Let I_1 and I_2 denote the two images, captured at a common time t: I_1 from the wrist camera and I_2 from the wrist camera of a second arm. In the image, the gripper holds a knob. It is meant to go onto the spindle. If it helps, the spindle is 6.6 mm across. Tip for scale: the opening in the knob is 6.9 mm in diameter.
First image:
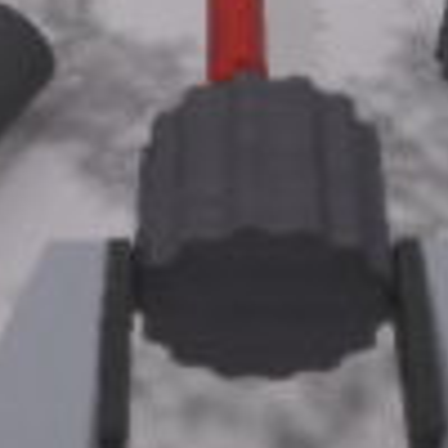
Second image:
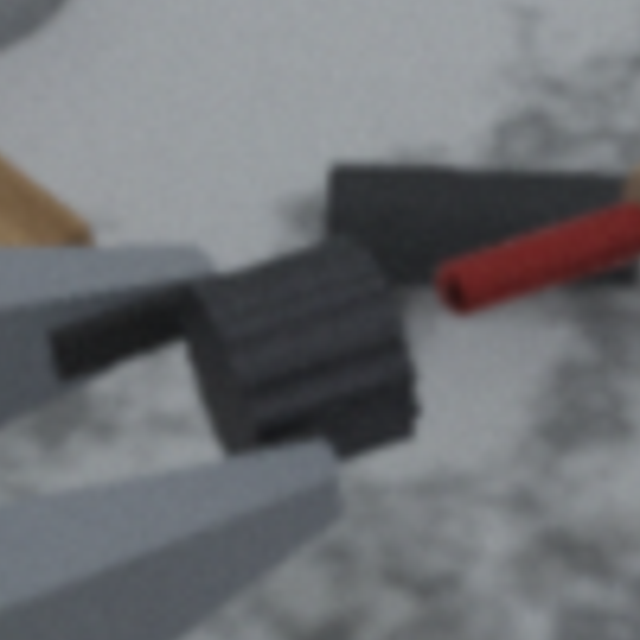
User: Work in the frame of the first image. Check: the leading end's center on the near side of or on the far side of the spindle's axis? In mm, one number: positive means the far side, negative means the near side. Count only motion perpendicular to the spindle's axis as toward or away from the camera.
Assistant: +1
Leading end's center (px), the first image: (261, 159)
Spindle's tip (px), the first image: (238, 89)
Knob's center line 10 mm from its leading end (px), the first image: (263, 235)
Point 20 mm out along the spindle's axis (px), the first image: (242, 235)
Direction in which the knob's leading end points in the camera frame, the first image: [-0.02, -0.77, 0.64]
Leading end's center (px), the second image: (375, 338)
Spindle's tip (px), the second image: (442, 294)
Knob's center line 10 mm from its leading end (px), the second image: (293, 365)
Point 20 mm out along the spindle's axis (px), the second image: (280, 350)
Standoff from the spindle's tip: 9 mm
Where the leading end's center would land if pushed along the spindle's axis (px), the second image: (451, 312)
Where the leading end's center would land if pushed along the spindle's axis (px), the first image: (258, 94)
